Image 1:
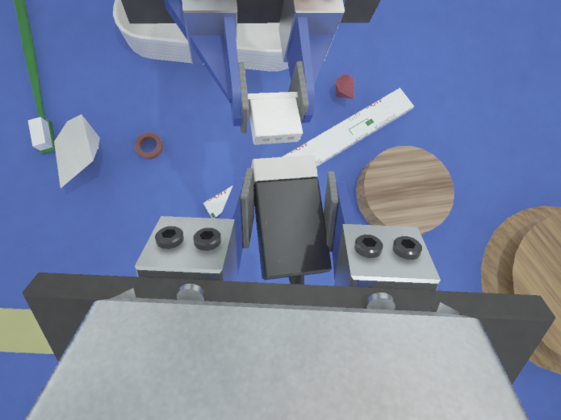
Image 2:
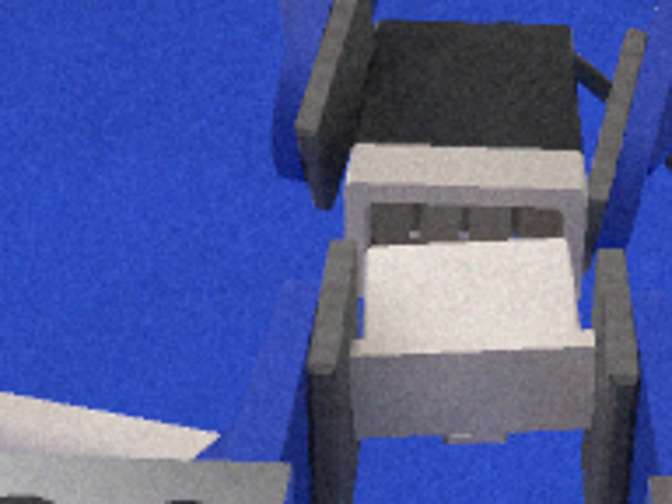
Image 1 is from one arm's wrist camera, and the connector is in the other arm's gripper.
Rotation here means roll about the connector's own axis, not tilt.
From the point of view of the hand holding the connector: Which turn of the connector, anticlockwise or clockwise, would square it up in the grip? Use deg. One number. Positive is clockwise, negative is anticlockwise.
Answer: 4
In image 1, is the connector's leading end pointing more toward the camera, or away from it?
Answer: toward
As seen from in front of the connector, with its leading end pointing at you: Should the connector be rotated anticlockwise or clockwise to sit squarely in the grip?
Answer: anticlockwise
